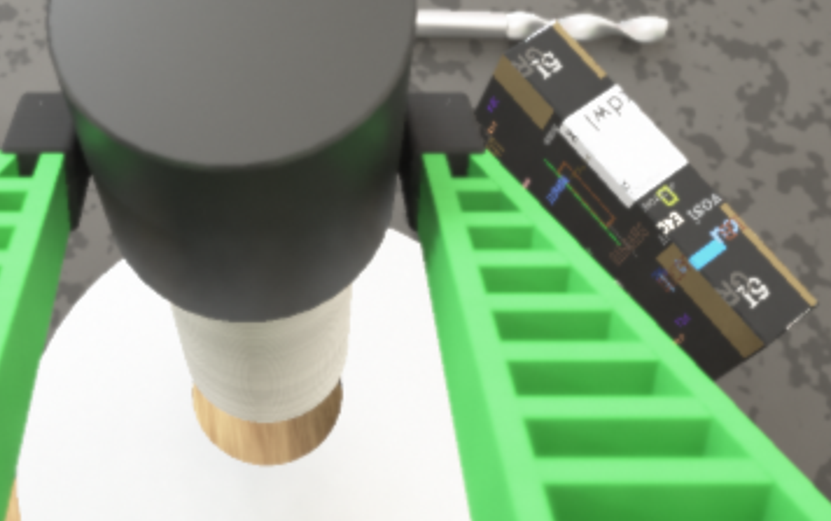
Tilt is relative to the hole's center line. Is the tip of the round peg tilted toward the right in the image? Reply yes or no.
yes
